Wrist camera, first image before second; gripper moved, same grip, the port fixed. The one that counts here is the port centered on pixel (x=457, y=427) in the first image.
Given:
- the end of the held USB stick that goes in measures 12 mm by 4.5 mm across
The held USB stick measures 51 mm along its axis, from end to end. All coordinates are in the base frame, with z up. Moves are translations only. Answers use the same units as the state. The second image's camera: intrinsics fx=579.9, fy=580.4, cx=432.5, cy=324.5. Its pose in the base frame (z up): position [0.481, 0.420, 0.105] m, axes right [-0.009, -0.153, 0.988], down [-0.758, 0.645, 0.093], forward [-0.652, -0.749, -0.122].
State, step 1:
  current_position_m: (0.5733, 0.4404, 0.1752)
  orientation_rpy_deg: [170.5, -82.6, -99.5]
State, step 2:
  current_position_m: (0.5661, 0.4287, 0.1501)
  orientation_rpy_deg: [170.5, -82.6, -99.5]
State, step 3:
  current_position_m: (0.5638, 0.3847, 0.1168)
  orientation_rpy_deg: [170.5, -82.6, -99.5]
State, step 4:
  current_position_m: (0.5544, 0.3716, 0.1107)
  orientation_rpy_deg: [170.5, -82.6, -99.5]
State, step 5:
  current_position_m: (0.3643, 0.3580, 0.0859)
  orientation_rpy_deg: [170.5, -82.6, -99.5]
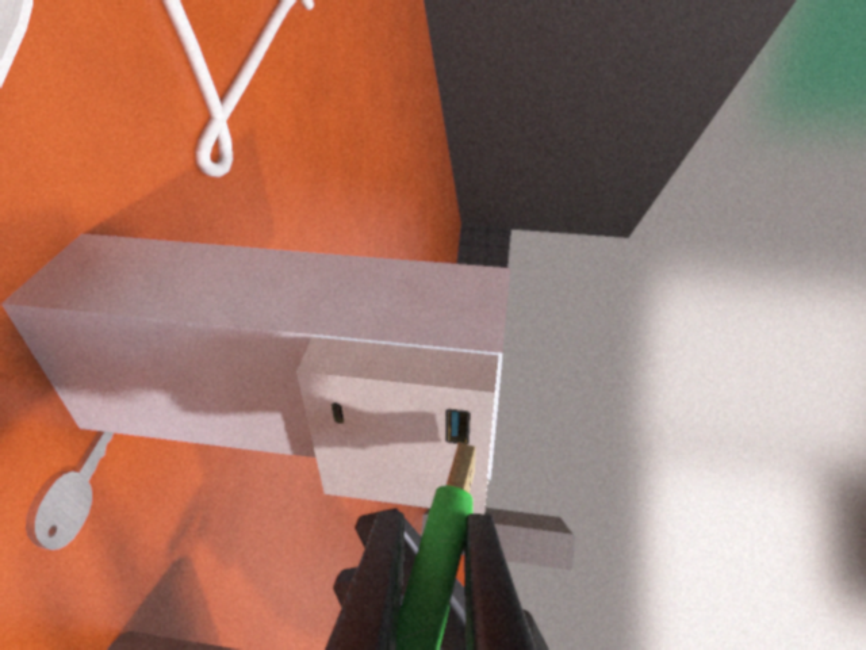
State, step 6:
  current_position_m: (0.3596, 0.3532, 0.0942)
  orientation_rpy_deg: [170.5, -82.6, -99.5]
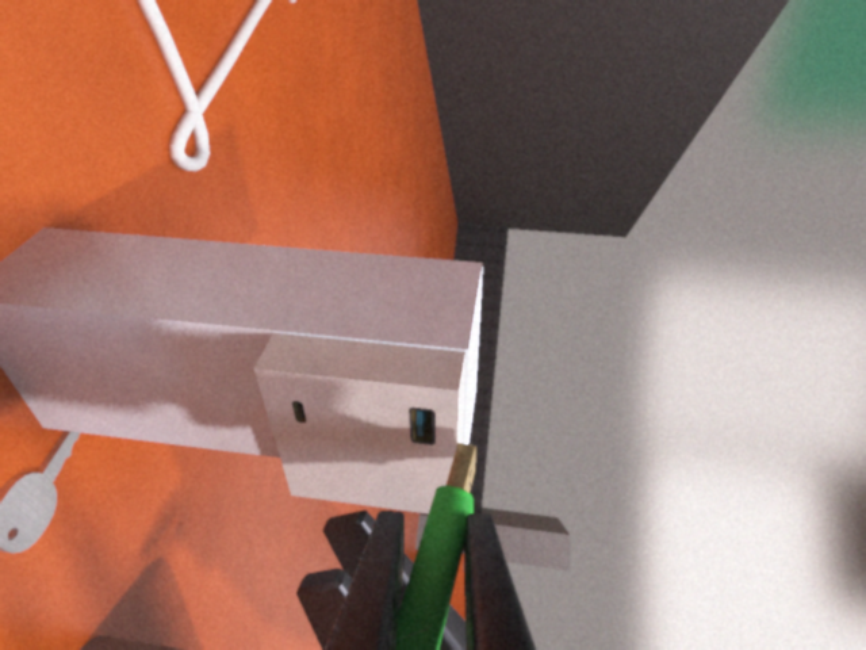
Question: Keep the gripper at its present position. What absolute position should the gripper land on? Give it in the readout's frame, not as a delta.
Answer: (0.3596, 0.3532, 0.0942)
